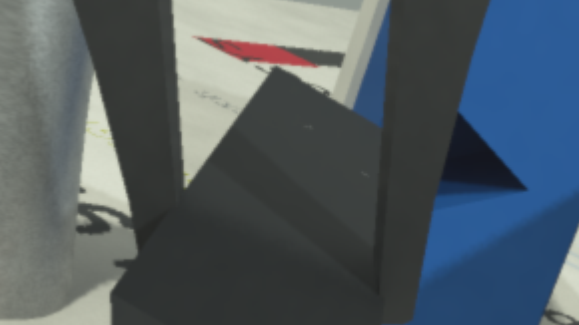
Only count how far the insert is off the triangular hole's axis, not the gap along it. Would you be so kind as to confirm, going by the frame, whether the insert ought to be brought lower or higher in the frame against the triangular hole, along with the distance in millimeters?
Lower, 5.5 mm
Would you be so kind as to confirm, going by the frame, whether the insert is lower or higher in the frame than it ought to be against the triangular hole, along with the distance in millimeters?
Higher, 5.5 mm
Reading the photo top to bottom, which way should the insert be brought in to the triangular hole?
Toward the bottom
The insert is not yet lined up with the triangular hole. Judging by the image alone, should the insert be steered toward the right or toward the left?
Toward the right
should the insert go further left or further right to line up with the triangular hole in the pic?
further right
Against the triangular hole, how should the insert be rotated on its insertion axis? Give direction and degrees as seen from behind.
Clockwise 18°
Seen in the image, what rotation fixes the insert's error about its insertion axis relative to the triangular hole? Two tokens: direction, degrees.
clockwise 18
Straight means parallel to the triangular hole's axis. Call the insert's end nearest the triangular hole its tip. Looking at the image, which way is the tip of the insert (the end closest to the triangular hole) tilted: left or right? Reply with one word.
right
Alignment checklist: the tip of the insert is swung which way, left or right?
right
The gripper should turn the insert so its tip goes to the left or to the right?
So the tip goes to the left.
